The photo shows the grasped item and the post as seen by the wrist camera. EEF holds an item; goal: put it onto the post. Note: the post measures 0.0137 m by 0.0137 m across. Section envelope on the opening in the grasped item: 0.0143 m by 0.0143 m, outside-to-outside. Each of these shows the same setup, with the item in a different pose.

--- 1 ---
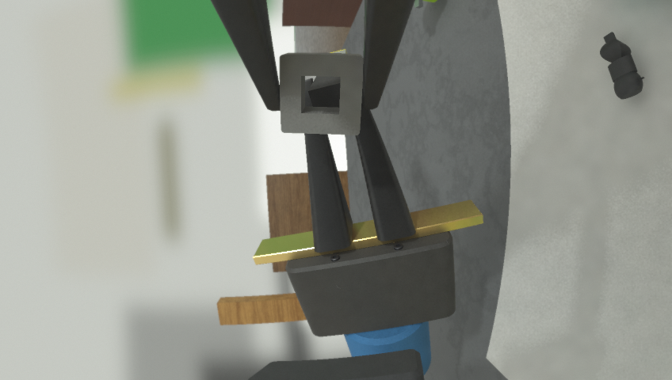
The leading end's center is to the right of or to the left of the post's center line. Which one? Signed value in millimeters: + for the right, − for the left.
-2
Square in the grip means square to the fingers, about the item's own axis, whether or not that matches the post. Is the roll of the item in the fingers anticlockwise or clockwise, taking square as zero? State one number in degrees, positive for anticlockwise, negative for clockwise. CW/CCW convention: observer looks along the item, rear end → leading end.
-3

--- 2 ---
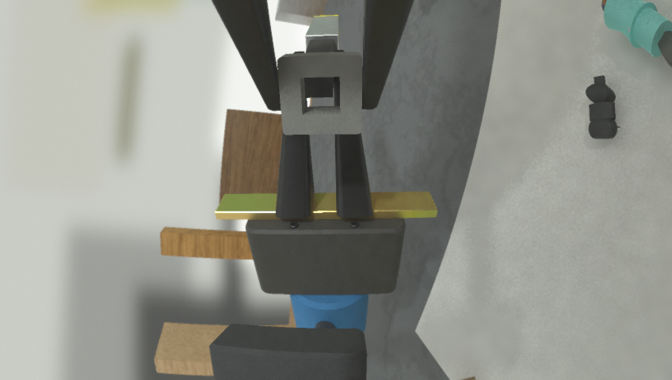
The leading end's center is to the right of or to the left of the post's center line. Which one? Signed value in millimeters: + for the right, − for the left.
3
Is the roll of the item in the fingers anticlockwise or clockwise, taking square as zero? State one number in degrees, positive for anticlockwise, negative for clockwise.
0

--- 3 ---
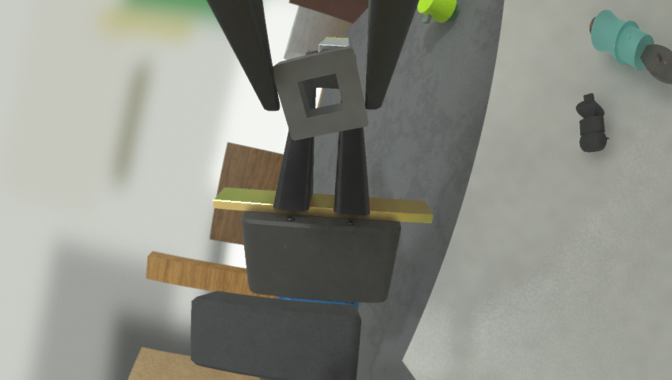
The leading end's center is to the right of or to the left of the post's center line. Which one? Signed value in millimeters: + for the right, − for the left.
-1
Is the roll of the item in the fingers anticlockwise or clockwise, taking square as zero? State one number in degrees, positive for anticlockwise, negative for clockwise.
11

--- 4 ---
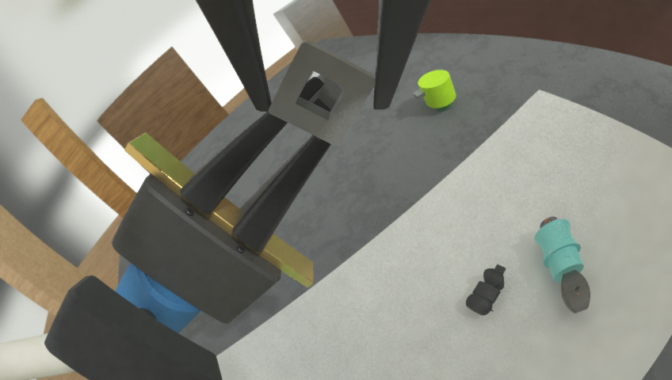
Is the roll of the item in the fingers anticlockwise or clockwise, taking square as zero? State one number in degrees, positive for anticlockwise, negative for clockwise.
-30

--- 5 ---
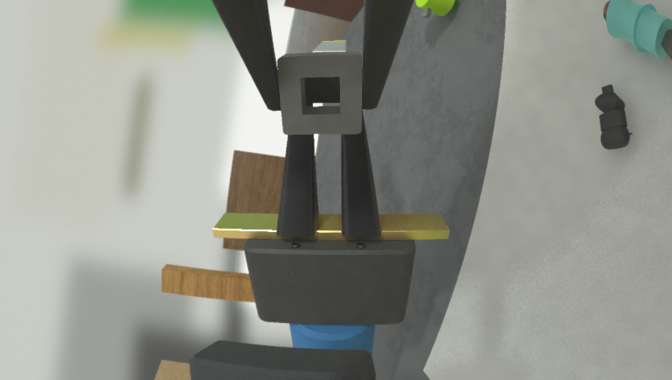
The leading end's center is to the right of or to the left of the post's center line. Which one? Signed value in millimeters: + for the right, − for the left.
0
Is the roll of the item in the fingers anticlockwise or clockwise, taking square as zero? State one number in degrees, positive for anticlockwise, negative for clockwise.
0

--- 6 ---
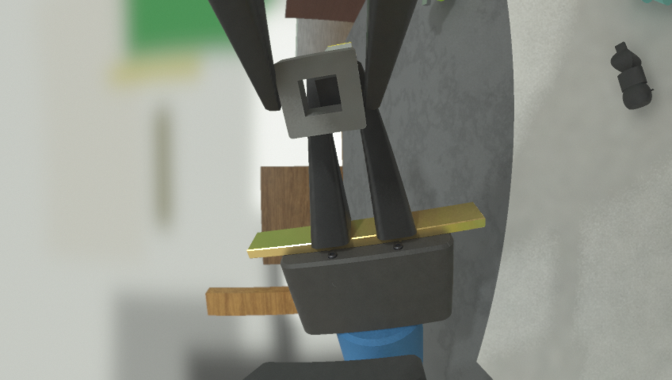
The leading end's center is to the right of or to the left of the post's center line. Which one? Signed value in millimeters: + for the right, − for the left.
-5
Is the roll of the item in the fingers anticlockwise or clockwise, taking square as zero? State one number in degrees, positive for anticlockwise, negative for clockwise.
9

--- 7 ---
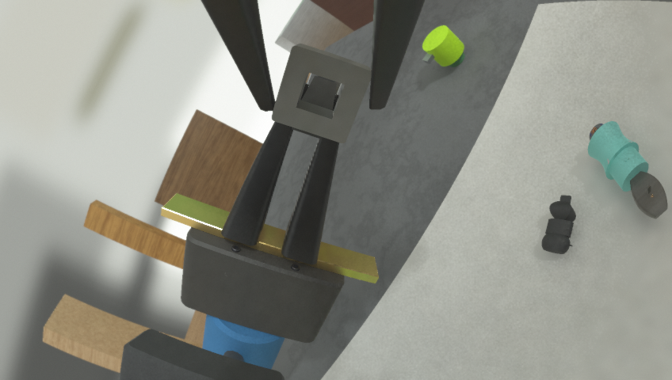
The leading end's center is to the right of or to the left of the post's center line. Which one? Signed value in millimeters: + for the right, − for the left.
0
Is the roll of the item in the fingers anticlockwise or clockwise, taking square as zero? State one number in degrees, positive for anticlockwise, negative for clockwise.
-20

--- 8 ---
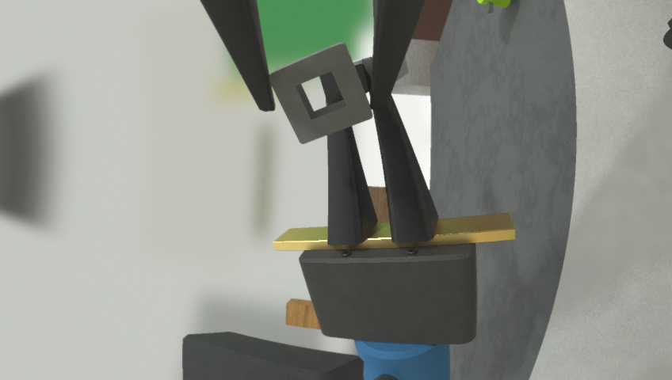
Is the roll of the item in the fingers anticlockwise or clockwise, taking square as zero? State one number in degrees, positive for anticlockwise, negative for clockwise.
21
